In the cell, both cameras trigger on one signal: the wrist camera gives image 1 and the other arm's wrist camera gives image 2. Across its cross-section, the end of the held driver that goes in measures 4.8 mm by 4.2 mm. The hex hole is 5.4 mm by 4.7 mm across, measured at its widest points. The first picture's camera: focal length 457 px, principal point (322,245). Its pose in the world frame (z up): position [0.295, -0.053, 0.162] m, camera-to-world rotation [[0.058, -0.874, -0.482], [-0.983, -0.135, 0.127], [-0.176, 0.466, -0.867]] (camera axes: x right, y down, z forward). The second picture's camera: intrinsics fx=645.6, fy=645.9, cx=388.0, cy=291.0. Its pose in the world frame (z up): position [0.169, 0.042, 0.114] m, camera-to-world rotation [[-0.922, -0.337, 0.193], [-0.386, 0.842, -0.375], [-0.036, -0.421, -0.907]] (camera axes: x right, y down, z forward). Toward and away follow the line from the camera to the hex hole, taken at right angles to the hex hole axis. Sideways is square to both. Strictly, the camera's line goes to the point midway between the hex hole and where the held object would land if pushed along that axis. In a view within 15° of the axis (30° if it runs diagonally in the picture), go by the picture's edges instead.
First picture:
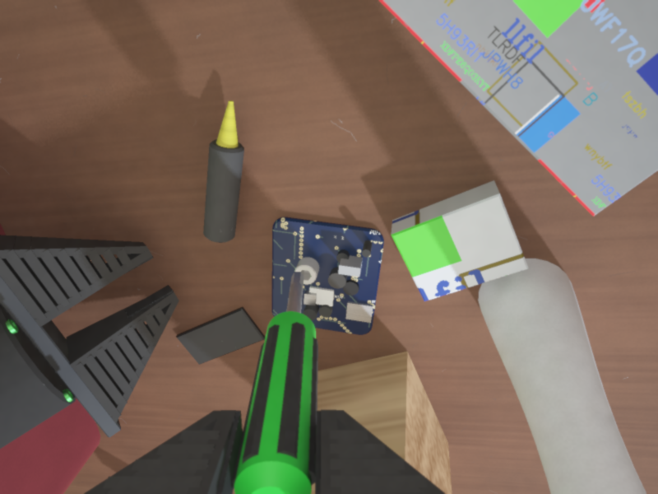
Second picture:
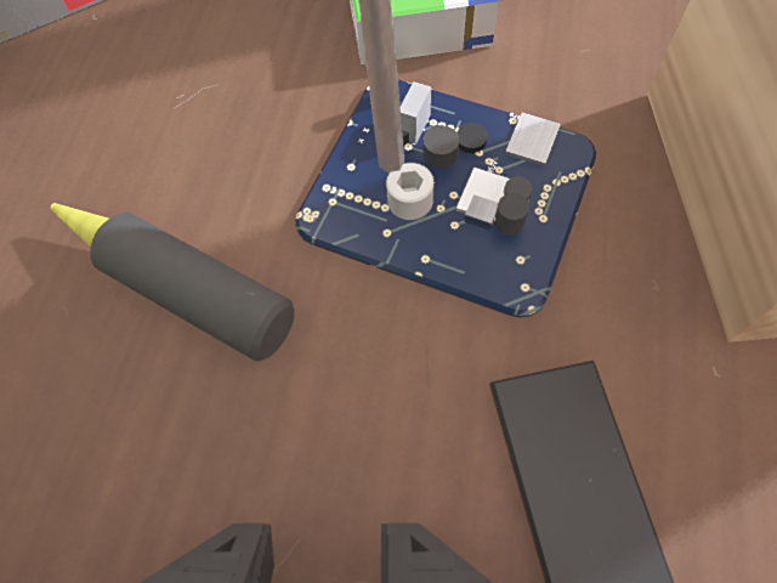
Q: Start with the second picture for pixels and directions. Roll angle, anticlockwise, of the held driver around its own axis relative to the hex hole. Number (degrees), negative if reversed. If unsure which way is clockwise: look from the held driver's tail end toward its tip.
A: 4
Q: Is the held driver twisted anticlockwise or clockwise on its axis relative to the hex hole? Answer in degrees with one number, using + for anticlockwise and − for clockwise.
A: 4
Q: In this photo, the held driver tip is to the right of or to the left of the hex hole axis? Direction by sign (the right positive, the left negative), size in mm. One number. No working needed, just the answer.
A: -3.3
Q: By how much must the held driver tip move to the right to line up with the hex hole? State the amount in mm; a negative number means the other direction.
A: 3.3
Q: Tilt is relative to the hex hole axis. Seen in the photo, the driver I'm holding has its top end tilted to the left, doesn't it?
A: Yes
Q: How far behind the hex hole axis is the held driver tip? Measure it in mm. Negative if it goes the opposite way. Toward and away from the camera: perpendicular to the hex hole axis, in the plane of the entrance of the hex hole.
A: -0.4
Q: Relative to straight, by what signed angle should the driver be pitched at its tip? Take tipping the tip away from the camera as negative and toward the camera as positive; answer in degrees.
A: -12°
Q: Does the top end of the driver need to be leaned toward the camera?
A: Yes
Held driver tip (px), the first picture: (297,276)
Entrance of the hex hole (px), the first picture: (305,275)
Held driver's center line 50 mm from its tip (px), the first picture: (289,352)
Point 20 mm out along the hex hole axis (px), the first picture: (293,303)
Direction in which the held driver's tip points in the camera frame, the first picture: [0.00, -0.37, 0.93]
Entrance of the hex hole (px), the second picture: (410,181)
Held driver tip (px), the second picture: (391,165)
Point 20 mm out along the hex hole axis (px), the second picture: (409,111)
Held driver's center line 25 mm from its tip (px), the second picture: (379,43)
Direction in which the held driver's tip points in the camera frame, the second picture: [0.08, 0.59, 0.80]
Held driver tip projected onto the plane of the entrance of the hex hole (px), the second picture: (392,183)
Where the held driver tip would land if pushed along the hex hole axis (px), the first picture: (301,268)
